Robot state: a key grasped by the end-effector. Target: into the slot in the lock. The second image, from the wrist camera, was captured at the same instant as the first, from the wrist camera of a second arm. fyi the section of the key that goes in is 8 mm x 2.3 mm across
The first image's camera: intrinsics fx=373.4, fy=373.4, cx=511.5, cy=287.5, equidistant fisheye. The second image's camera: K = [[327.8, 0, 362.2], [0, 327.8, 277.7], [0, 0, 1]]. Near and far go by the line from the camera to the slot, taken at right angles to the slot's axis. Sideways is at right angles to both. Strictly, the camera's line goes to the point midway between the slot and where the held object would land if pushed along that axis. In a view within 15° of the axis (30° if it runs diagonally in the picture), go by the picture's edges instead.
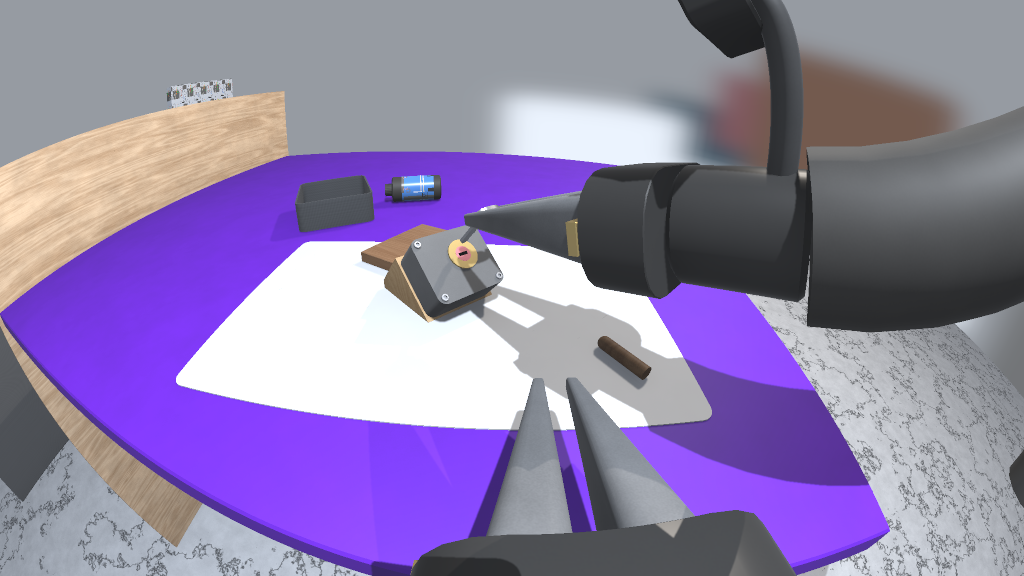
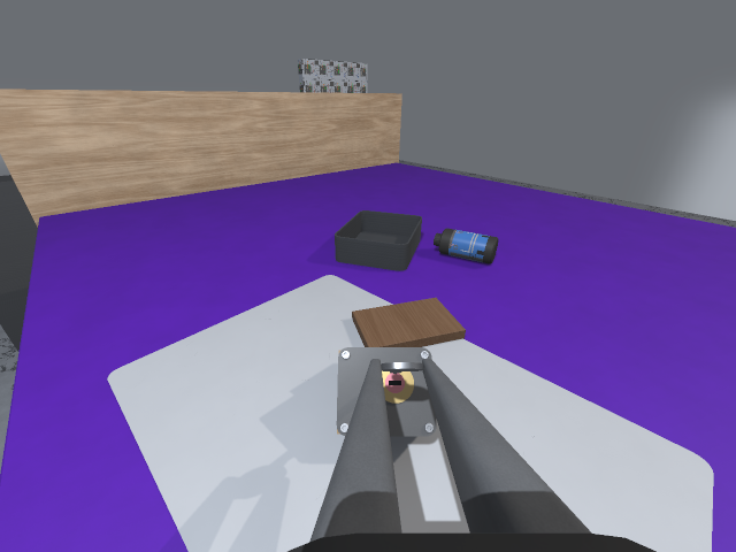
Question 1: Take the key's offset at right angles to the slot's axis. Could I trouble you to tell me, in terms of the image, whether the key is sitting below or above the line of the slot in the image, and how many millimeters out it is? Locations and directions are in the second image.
Above, 7.0 mm
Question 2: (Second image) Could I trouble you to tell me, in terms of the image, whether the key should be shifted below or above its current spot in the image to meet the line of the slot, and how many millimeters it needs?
Below, 7.0 mm
